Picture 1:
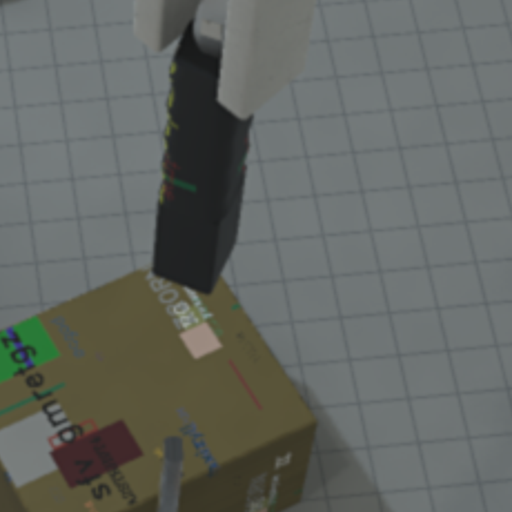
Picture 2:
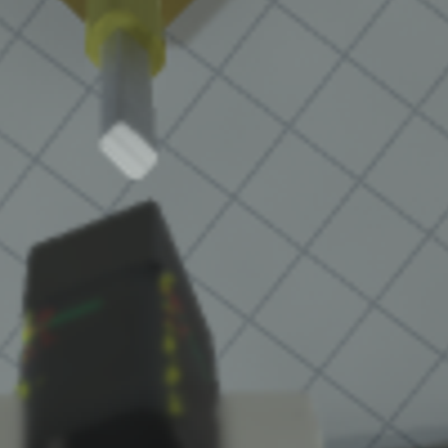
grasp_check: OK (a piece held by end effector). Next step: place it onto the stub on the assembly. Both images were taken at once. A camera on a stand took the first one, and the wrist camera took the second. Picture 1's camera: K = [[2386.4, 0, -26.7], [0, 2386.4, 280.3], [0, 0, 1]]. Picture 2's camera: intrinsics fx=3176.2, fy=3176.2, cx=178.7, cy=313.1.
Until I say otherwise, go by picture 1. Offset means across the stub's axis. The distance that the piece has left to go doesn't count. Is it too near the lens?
No
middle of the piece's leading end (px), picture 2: (120, 296)
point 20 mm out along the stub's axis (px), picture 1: (179, 396)
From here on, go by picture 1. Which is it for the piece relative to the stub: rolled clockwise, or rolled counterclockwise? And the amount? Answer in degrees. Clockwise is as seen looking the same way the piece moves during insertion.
clockwise, 24.9 degrees
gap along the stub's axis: 64.0 mm
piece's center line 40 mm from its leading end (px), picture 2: (122, 442)
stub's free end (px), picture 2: (128, 151)
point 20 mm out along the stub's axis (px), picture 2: (129, 192)
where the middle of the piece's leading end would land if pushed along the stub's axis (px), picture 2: (118, 141)
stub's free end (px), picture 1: (173, 449)
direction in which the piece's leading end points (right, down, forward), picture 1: [0.02, 0.53, 0.85]
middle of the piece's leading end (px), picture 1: (194, 256)
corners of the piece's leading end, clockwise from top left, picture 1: (178, 217), (238, 239), (210, 297), (150, 274)
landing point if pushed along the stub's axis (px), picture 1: (173, 442)
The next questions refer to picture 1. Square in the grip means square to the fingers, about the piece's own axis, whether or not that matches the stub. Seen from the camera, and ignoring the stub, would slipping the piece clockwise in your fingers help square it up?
Yes
